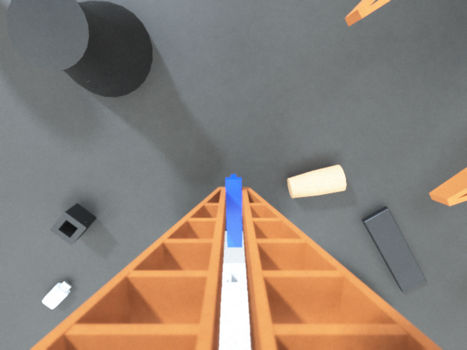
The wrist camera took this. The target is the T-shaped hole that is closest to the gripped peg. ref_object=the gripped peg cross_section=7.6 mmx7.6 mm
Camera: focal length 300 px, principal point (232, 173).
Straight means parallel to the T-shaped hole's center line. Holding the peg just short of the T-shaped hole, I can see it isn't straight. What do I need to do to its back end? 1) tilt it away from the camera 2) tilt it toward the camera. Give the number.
1
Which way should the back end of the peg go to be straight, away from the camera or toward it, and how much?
Away from the camera, 3 degrees.
